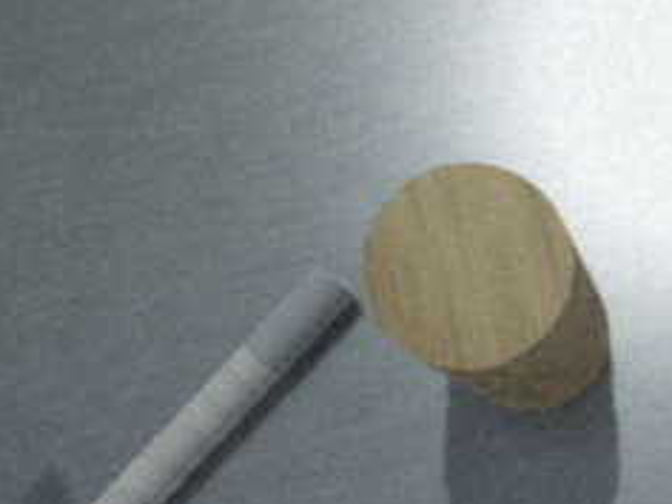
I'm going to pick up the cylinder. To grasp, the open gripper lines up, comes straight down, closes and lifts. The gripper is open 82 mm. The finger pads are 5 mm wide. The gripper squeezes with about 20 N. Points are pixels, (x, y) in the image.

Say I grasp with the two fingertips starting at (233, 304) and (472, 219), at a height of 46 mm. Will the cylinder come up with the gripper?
No.
